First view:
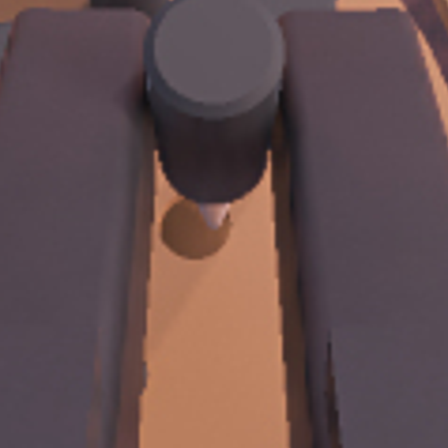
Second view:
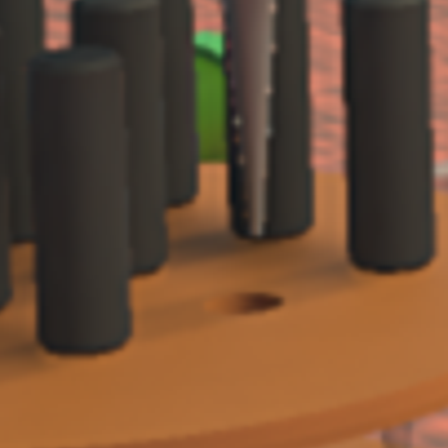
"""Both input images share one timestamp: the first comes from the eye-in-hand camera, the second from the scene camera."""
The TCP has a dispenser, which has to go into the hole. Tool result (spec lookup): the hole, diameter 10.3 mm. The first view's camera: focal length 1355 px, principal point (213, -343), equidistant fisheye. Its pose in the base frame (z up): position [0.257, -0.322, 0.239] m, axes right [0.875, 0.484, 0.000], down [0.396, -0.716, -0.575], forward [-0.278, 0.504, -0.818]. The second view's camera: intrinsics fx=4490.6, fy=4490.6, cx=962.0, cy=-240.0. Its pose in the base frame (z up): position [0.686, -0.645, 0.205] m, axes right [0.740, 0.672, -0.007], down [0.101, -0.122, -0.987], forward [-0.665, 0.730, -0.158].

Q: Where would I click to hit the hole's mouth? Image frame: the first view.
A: (194, 225)
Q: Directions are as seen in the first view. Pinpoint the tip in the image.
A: (213, 223)
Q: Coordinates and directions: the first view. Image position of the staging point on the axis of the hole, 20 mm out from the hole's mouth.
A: (192, 195)
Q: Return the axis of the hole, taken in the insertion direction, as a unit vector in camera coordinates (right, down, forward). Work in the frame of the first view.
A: [0.00, 0.58, 0.82]
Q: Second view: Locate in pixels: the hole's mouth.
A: (243, 303)
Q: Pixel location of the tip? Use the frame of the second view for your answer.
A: (255, 234)
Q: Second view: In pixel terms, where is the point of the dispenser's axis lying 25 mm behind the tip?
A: (249, 45)
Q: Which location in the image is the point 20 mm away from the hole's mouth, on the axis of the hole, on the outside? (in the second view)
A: (238, 153)
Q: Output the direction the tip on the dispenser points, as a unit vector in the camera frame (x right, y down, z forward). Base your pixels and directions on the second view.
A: [0.01, 0.99, 0.16]
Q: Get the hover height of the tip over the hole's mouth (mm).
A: 10 mm
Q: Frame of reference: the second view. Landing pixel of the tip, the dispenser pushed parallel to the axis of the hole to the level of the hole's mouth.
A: (258, 308)
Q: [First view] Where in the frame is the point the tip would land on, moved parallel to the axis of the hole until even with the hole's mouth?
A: (213, 236)
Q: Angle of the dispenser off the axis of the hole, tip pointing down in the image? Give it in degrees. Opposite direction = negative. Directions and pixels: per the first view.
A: 0
